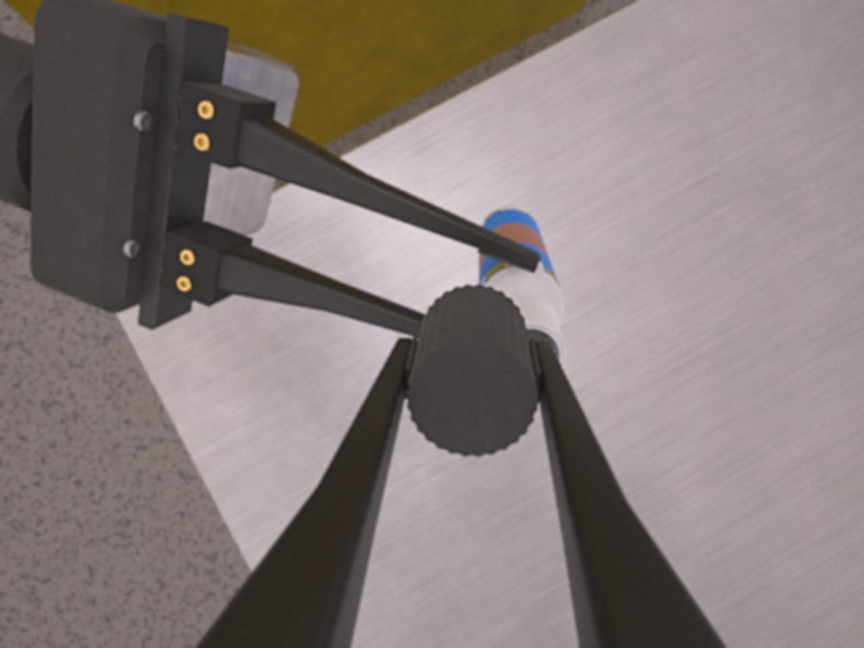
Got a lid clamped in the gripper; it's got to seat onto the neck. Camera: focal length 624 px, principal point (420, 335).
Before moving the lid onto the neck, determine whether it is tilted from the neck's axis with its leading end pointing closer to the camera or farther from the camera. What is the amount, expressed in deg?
0°

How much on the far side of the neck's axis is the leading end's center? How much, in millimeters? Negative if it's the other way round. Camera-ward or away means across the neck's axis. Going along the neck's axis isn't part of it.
-7.0
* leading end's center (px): (473, 333)
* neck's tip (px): (528, 356)
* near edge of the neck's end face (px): (527, 322)
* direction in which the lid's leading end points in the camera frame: [0.09, -0.40, 0.91]
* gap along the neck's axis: 1.9 mm
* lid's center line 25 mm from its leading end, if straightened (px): (471, 390)
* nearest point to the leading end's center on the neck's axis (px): (529, 360)
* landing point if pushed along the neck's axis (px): (473, 330)
